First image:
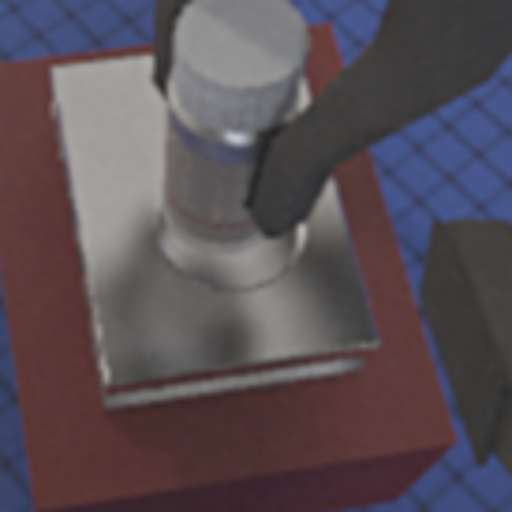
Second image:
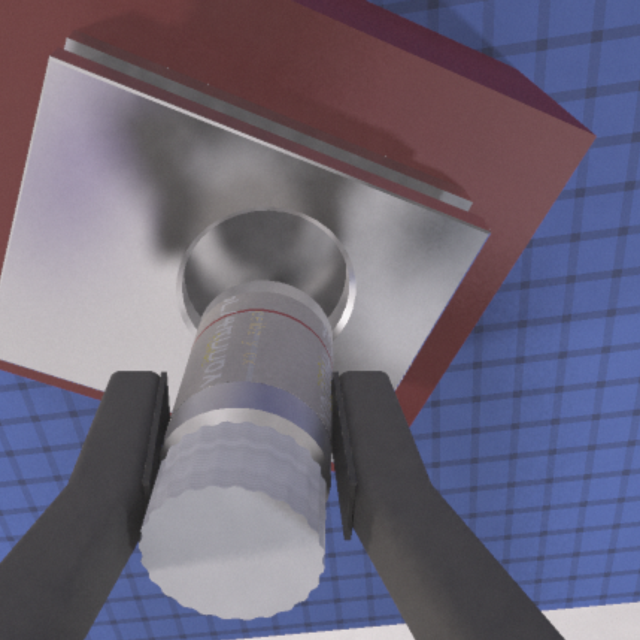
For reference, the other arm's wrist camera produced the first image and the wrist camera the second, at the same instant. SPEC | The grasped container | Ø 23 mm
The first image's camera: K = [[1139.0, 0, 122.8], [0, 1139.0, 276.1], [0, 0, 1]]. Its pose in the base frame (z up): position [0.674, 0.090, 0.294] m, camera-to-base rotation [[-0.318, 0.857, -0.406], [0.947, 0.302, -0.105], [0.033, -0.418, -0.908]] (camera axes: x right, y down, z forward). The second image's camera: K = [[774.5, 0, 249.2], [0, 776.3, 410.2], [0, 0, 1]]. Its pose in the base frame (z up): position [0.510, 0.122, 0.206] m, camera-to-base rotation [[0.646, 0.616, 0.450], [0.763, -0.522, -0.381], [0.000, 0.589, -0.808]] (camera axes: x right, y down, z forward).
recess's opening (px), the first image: [229, 222]
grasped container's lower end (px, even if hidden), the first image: [218, 211]
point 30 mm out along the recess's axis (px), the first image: [248, 148]
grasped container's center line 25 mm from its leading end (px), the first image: [228, 135]
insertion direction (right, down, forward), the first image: [-0.03, 0.42, 0.91]
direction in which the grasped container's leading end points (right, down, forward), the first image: [0.00, 0.50, 0.87]
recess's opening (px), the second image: [265, 293]
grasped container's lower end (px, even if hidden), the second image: [265, 336]
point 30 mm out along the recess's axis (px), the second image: [269, 389]
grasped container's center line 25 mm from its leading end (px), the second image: [252, 422]
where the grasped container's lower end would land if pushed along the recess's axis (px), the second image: [265, 312]
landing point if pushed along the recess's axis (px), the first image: [214, 230]

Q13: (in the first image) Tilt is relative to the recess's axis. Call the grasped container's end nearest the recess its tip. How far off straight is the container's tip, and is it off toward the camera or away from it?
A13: 5°, toward the camera

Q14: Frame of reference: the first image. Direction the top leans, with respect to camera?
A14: Away from the camera.

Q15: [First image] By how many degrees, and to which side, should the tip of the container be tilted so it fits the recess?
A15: 3° to the left

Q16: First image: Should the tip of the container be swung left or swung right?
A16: It should be swung left.

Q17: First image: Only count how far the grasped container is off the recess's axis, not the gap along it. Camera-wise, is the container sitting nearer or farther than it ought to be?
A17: nearer

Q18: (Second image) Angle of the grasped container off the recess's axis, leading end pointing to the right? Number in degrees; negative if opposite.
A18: +5
